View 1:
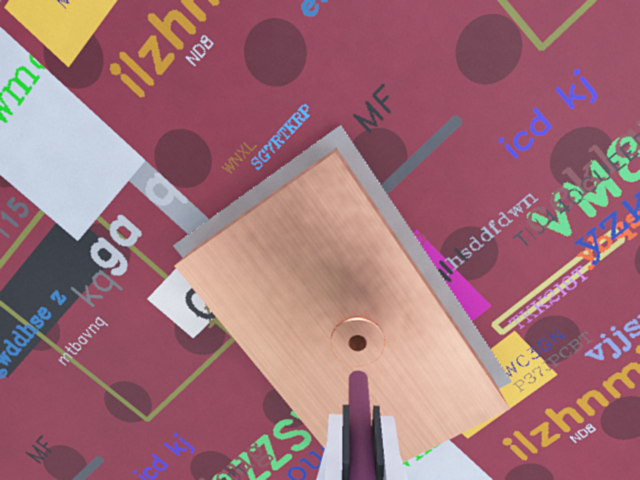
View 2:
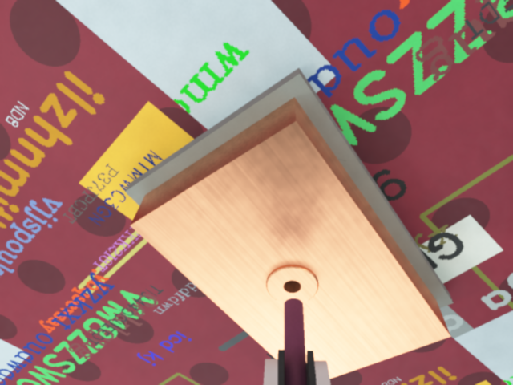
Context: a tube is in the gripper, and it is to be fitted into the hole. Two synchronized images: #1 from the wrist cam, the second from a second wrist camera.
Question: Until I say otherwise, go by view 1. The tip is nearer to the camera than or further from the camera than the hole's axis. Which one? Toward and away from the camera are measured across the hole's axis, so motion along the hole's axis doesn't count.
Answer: further

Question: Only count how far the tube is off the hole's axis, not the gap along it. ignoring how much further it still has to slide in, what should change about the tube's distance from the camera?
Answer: make it closer
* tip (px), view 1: [358, 378]
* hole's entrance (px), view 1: [357, 343]
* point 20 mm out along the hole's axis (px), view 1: [359, 374]
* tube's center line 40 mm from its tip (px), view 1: [362, 469]
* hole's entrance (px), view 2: [292, 286]
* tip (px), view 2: [293, 304]
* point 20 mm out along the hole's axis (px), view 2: [293, 328]
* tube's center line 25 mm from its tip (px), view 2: [295, 368]
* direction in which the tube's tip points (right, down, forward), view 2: [0.05, -0.55, 0.83]
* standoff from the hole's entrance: 14.2 mm
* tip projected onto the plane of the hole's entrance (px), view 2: [292, 276]
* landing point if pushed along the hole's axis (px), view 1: [357, 356]
